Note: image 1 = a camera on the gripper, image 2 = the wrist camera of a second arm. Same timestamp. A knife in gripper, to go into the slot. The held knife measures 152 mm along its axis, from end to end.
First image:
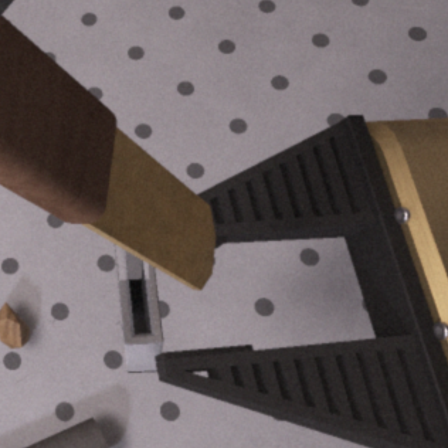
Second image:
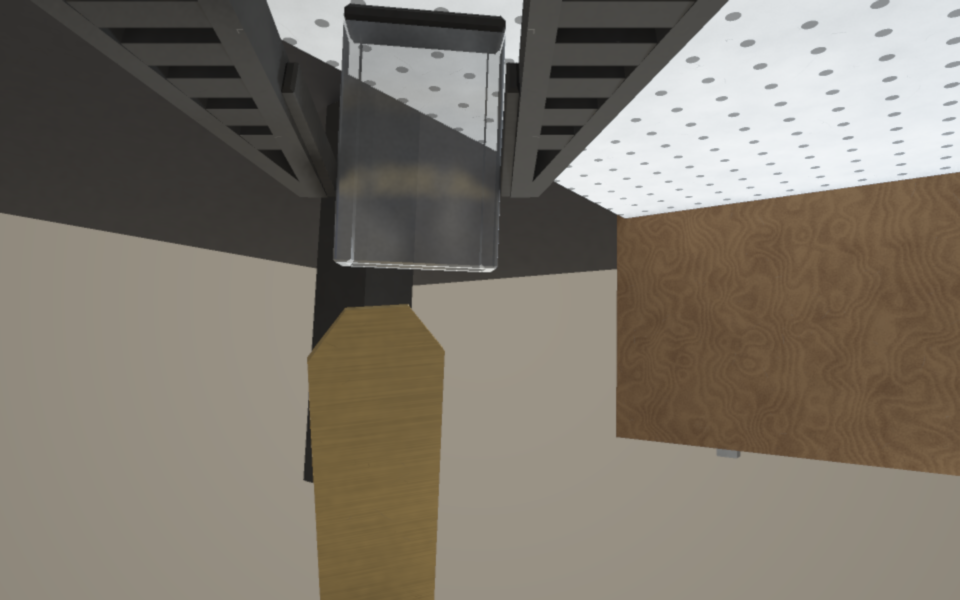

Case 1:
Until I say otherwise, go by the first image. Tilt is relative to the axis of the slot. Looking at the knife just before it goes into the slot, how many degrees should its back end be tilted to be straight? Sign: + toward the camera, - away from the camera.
-6.1°
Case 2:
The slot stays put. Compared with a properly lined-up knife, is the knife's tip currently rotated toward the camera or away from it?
The tip is rotated 6.1° away from the camera.
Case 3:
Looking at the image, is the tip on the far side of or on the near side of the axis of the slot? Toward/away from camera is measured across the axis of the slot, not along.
Far side
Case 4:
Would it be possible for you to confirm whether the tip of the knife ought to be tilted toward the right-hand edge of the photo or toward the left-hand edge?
It ought to be tilted toward the left-hand edge.
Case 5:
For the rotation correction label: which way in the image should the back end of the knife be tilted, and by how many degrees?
Right, 21.5°
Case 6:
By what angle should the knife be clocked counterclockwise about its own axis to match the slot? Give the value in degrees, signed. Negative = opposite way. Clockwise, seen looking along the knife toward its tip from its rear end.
13.5
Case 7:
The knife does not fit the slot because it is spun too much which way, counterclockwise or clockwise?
clockwise
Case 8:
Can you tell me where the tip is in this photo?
(212, 255)
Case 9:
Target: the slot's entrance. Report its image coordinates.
(138, 288)
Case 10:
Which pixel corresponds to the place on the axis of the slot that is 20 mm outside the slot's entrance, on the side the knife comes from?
(137, 267)
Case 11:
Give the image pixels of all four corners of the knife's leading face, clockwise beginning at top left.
(212, 236), (216, 236), (212, 273), (208, 273)
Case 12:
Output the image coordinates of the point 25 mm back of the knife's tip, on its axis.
(177, 229)
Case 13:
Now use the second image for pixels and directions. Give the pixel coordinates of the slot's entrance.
(416, 267)
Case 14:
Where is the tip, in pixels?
(377, 307)
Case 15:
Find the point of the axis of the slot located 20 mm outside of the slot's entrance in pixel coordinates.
(412, 374)
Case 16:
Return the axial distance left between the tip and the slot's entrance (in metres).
0.0078
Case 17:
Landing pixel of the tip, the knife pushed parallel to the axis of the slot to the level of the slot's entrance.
(379, 256)
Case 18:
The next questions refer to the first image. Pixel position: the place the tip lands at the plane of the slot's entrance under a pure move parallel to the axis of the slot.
(210, 263)
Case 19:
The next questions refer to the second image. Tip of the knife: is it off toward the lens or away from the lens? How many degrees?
Toward the lens, 22.3°
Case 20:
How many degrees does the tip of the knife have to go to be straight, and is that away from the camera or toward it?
22.3°, away from the camera
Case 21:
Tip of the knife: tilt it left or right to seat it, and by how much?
Right by 1.6°
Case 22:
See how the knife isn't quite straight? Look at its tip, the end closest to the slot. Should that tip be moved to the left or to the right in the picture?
Right
